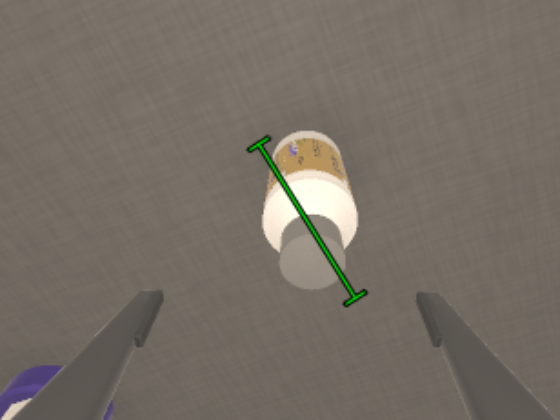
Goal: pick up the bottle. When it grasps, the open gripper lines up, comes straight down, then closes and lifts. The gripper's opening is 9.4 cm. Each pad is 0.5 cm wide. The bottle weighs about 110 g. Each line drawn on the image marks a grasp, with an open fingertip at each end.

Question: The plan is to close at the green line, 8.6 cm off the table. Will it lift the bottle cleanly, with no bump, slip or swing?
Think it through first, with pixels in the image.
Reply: Open fingertips: (258, 144) and (355, 298)
Way in: clear.
The fingers overlap it by 1.9 cm from their tips.
Width at the pads: 2.8 cm
Once gripped, the pads press on it about 15° from head-on.
Weight: about 110 g
Center of mass: (308, 195), 0.2 cm horizontally from the middle of where it's gripped
The pads can hold that.
Answer: Yes.
